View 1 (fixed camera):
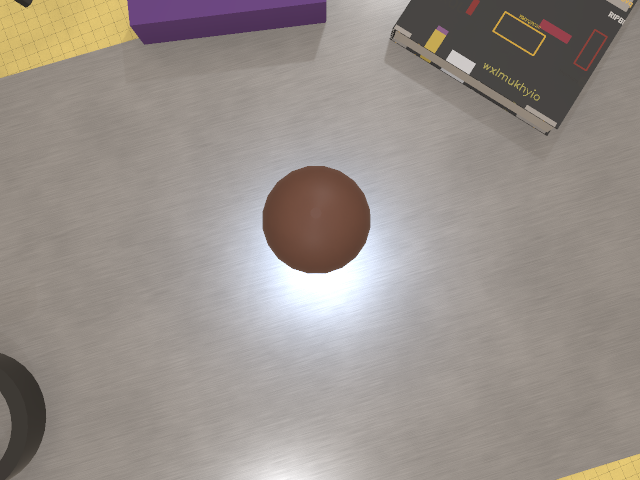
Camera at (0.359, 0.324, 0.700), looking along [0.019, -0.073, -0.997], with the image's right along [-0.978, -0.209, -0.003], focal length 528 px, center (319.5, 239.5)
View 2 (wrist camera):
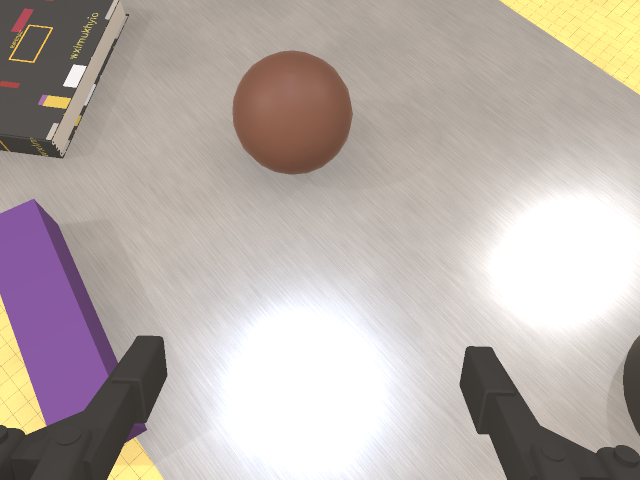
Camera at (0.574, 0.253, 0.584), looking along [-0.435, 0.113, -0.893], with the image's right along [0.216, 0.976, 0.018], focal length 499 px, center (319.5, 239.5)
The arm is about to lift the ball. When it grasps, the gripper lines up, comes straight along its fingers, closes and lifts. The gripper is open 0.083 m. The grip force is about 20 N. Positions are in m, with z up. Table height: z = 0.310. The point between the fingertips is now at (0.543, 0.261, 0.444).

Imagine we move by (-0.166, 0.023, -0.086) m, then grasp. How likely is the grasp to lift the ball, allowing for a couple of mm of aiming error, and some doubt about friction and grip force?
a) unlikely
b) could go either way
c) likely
c

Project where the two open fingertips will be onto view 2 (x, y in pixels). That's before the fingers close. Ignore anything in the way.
(219, 105) and (361, 110)

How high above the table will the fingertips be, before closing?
0.048 m
